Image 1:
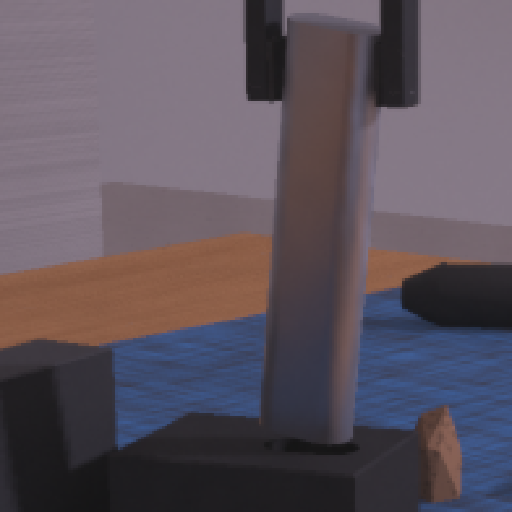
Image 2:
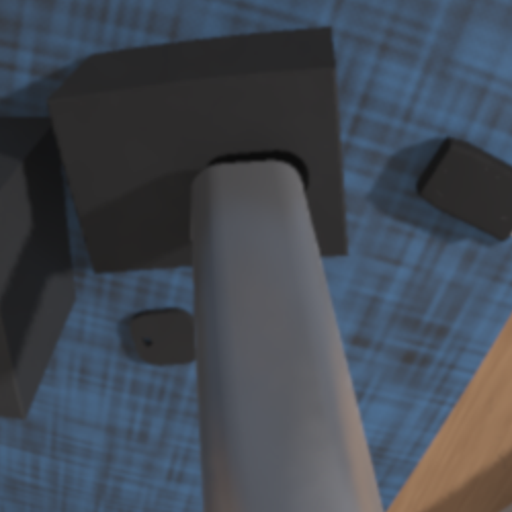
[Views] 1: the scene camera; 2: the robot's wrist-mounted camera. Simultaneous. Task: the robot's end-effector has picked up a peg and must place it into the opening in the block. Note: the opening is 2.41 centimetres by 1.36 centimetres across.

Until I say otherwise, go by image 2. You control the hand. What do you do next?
Tilt the peg's back end 9° to the left and 4° nearer to the camera, pivoting on its tip. Turn it 6° anticlockwise, as seen from its back end. Shift the peg 1.5 mm to the right. Then slide it straight in.
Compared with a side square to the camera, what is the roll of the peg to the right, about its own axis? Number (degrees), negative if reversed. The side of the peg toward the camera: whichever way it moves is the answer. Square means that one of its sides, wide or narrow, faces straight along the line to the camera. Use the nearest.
+4
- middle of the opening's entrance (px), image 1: [311, 446]
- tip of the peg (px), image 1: [305, 429]
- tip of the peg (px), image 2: [246, 189]
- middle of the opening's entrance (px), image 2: [255, 179]
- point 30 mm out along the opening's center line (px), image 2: [244, 253]
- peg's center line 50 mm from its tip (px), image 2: [269, 358]
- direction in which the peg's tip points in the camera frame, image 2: [-0.14, -0.67, 0.73]
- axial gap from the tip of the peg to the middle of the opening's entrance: 4.2 mm
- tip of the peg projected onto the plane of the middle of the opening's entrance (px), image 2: [247, 180]
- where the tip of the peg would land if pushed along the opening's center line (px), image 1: [305, 445]
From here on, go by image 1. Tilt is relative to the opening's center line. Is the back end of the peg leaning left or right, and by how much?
Right, 5°
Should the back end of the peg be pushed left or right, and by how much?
Left, 5°
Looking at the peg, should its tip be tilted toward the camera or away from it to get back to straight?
toward
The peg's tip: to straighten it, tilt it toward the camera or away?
Toward, by 9°.
